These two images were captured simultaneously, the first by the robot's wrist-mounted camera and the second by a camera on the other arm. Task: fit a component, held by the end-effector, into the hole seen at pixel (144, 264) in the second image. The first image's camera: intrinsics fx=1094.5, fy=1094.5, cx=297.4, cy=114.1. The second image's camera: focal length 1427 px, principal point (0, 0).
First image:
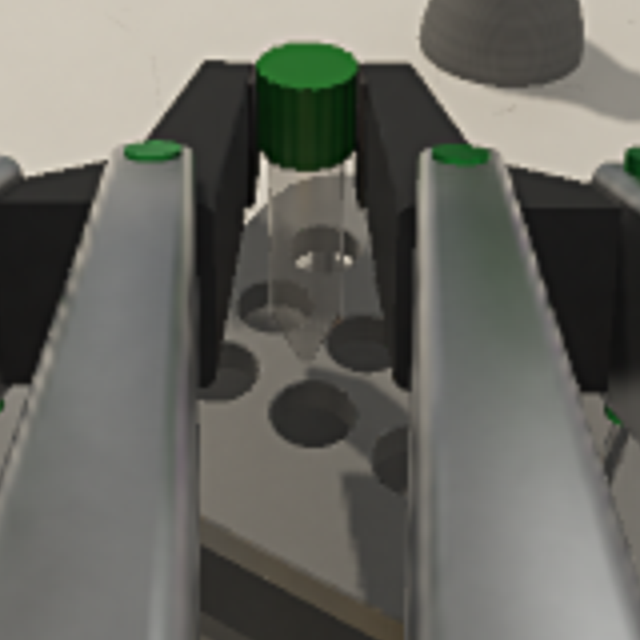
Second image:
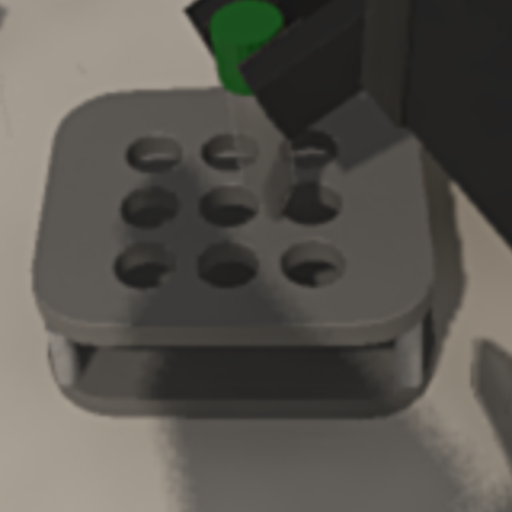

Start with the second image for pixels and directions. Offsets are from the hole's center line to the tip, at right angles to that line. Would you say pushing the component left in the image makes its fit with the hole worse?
No
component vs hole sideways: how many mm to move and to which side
25.5 mm, left
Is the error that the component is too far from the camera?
Yes
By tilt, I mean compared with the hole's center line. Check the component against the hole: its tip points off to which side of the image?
Right
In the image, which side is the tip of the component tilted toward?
Right
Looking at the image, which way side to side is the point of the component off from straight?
Right
